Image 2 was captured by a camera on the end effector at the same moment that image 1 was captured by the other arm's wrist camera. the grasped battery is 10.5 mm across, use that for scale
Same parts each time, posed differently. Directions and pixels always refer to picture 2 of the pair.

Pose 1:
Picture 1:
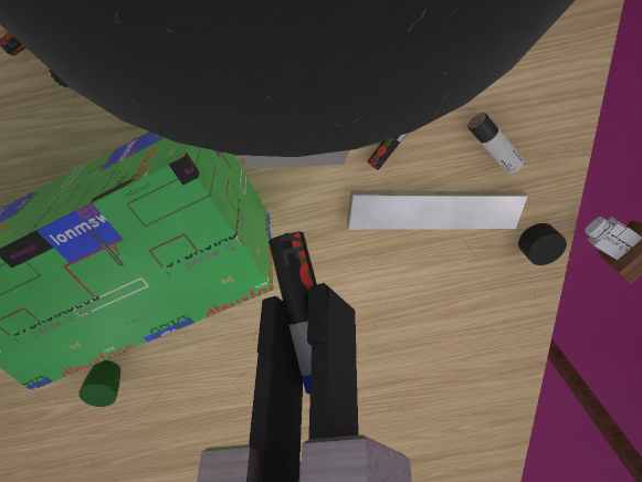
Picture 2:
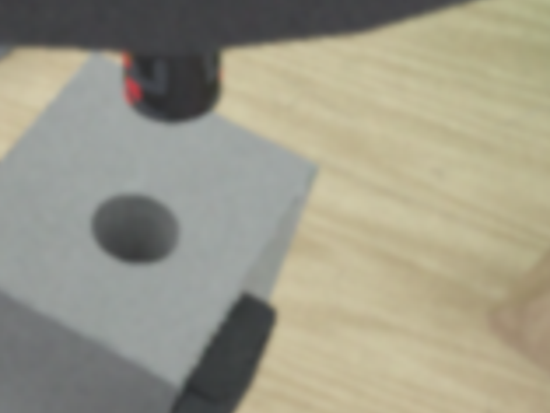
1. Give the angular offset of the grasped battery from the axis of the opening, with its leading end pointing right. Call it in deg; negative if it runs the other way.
11.3
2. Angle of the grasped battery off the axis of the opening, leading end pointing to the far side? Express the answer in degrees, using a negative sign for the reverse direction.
-3.0
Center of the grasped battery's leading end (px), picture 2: (173, 92)
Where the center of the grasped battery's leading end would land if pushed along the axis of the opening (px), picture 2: (137, 250)
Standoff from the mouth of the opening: 28 mm

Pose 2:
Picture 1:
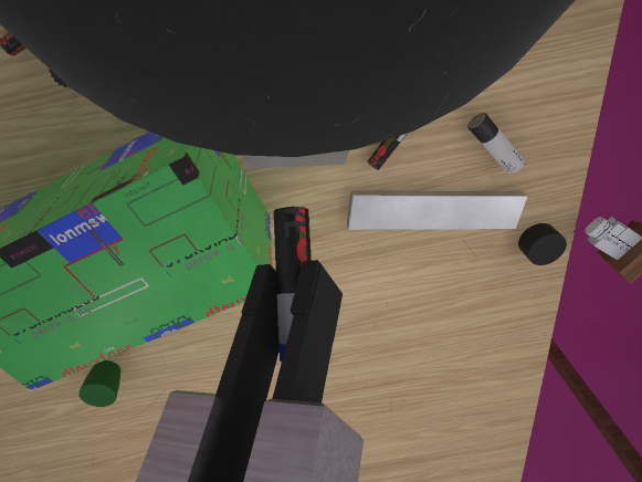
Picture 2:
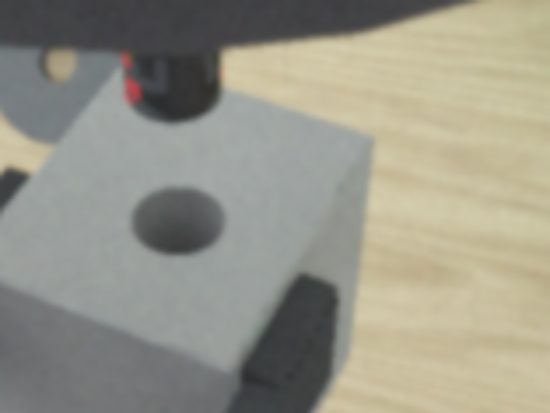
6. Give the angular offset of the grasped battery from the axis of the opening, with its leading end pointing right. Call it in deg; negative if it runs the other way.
0.0
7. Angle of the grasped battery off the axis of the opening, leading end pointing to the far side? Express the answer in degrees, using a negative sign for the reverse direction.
-0.1
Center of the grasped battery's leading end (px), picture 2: (173, 92)
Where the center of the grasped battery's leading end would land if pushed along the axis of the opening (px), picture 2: (178, 220)
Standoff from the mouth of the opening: 20 mm

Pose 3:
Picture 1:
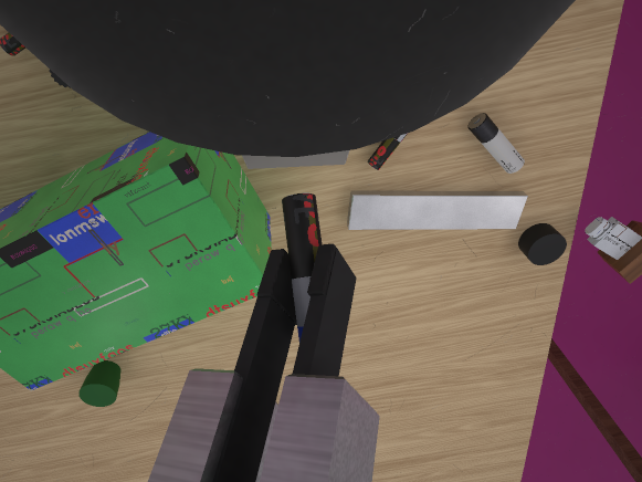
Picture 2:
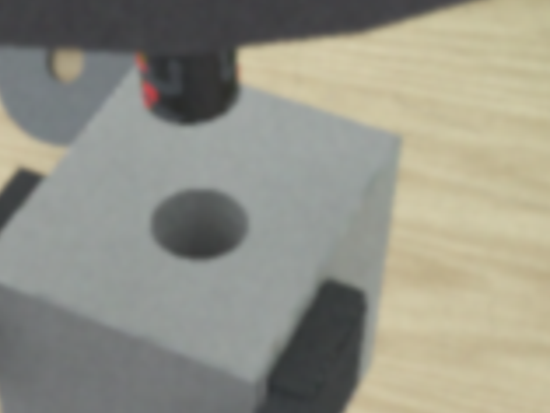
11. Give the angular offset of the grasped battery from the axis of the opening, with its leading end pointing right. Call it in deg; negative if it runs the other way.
4.1
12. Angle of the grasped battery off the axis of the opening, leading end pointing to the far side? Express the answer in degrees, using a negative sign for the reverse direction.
-2.0
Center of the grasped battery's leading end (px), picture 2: (192, 95)
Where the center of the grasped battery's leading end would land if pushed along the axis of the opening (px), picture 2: (194, 196)
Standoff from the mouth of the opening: 15 mm

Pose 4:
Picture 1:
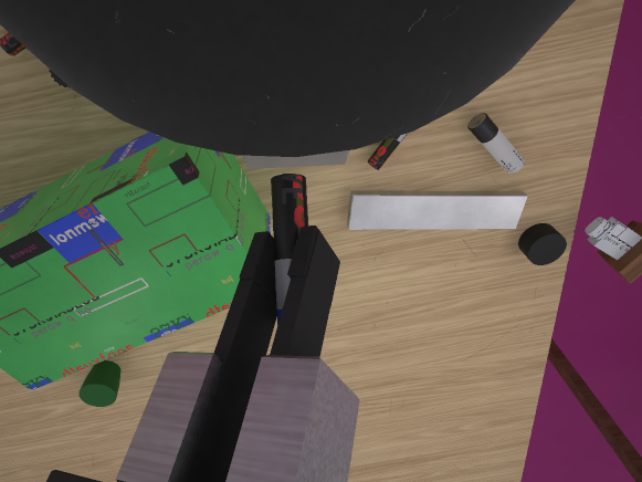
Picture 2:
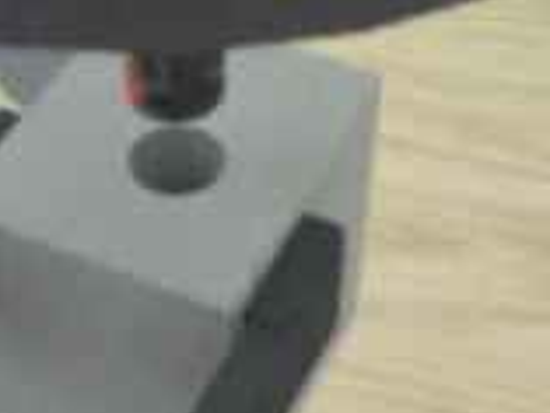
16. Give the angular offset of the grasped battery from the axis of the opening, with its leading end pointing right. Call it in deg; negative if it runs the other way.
0.4
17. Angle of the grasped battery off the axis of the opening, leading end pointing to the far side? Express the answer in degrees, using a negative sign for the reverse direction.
0.0
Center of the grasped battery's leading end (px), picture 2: (176, 92)
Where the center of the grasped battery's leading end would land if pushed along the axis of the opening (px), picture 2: (179, 161)
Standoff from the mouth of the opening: 10 mm
